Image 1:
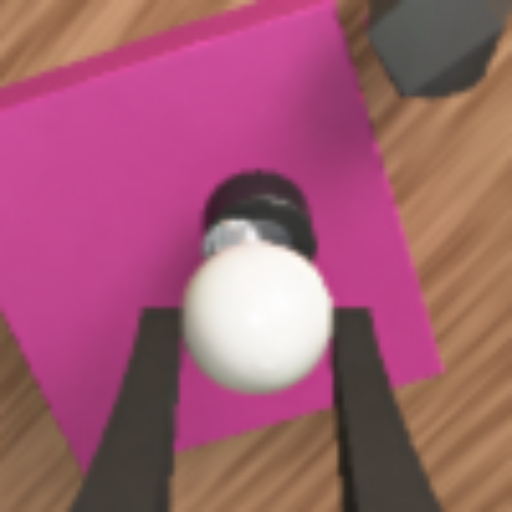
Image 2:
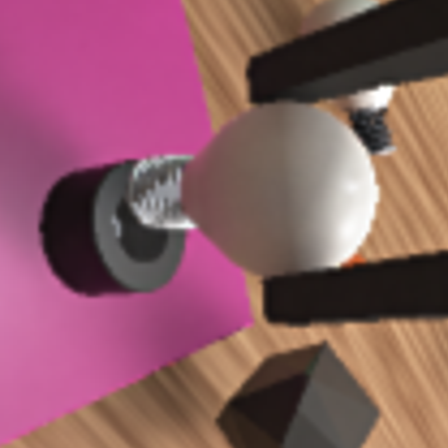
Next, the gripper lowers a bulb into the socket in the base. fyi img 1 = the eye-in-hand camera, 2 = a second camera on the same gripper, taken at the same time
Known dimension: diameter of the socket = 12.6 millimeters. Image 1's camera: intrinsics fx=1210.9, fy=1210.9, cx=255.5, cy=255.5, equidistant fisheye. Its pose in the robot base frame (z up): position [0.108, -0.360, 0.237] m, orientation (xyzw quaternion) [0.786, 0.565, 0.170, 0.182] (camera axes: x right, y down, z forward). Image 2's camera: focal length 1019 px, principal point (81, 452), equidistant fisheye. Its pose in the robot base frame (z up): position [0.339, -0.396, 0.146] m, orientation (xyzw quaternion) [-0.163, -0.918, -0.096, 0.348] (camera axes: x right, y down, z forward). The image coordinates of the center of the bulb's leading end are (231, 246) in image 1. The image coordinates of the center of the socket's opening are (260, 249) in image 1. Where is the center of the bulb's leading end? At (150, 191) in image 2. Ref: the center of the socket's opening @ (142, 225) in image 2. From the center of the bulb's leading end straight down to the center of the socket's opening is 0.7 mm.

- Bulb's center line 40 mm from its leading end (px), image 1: (268, 357)
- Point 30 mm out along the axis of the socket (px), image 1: (272, 330)
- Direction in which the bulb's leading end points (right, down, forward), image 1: [-0.17, -0.47, 0.87]
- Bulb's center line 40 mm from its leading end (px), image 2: (357, 192)
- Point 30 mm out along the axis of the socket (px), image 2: (291, 207)
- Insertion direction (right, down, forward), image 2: [-0.67, -0.06, 0.74]
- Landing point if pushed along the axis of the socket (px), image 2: (147, 192)
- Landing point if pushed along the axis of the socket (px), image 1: (231, 244)
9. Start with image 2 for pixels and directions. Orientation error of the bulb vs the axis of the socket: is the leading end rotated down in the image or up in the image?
Up
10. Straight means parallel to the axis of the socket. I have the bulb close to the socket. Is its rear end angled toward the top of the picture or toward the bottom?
Bottom
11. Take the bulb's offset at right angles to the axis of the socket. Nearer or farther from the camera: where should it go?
nearer
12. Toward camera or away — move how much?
2.4 mm toward the camera.
